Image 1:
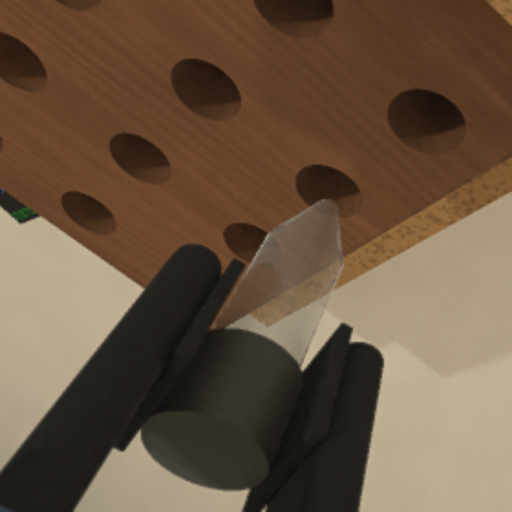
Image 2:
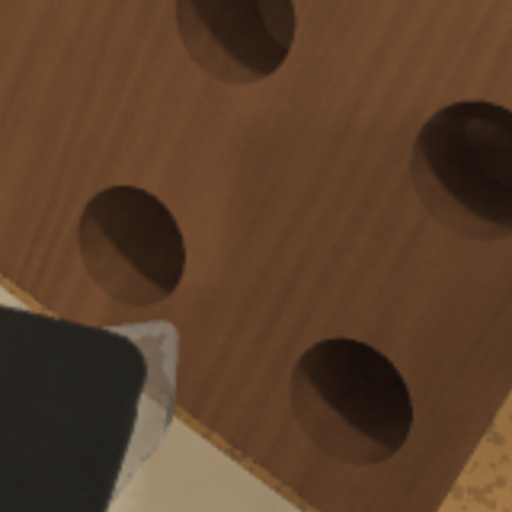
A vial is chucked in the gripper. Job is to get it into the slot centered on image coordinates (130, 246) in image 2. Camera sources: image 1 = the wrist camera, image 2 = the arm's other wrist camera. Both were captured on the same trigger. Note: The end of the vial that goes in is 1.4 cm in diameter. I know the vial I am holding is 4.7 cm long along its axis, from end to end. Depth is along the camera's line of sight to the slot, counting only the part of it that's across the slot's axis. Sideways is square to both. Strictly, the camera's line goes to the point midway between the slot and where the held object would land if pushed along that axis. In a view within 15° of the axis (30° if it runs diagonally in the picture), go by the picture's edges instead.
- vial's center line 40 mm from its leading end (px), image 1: (229,402)
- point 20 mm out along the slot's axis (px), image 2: (26,304)

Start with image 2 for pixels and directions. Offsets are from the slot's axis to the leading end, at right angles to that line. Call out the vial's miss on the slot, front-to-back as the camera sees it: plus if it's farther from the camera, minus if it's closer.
-8.7 mm

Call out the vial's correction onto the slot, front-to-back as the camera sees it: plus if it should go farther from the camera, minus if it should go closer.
+8.7 mm
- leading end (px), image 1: (327,206)
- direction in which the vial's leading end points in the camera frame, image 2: [0.25, -0.21, 0.94]
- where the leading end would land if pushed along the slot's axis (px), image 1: (355,157)
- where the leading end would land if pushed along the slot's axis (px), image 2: (225,290)

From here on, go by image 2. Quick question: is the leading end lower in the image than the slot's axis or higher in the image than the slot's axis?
lower

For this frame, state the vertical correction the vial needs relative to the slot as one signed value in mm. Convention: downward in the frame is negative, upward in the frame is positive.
+10.8 mm

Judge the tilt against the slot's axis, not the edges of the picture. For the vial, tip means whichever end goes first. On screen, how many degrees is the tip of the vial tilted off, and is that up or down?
7°, up

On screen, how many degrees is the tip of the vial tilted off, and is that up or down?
7°, up
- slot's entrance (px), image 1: (328,191)

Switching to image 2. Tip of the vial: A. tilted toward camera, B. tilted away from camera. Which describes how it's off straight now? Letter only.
B
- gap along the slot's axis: 13.9 mm
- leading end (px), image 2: (163,335)
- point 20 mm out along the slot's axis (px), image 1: (286,264)
